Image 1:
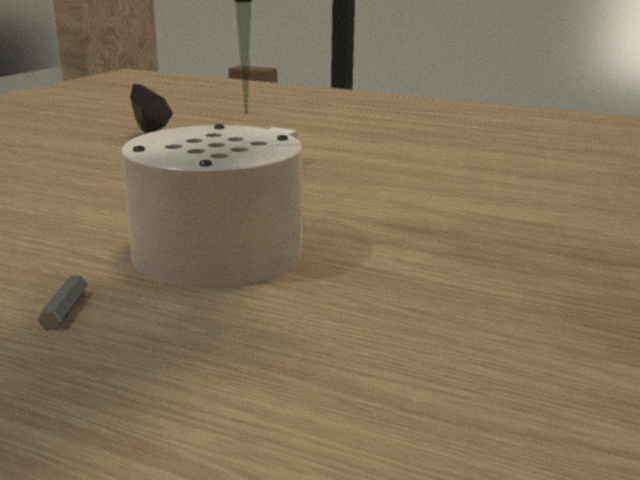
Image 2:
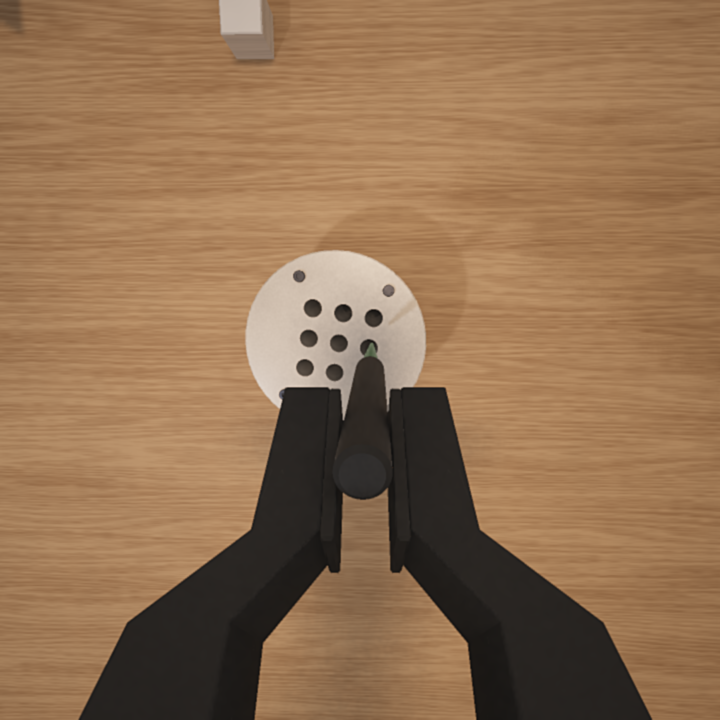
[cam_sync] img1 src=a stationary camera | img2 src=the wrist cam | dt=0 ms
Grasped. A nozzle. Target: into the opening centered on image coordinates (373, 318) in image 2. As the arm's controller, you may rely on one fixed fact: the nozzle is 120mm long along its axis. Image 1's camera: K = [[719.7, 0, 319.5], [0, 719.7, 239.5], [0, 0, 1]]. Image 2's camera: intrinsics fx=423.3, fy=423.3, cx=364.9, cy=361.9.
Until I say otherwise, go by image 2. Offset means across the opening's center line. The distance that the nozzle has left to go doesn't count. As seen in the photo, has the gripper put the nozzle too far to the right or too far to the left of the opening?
It has put it too far to the left.
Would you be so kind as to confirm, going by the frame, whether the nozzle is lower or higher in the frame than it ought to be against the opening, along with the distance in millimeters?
Lower, 9.6 mm
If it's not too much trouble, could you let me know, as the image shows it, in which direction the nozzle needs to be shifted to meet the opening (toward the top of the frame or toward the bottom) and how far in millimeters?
Toward the top of the frame, 9.6 mm
